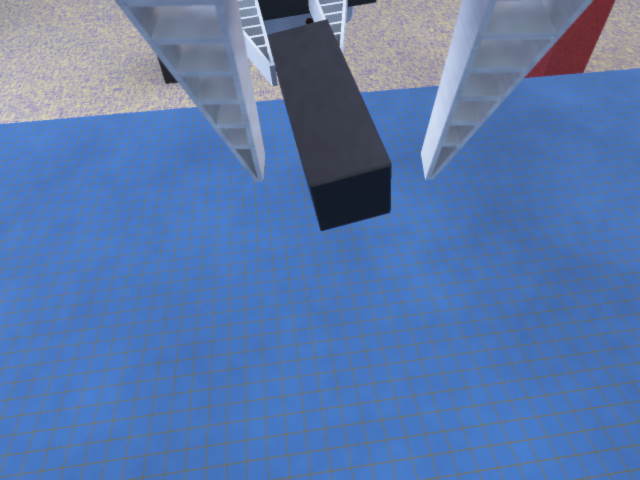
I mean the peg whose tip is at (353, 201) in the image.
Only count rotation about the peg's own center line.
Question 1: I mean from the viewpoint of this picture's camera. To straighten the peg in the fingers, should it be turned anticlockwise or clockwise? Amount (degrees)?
Clockwise, 5 degrees
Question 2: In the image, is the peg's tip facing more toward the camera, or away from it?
Toward
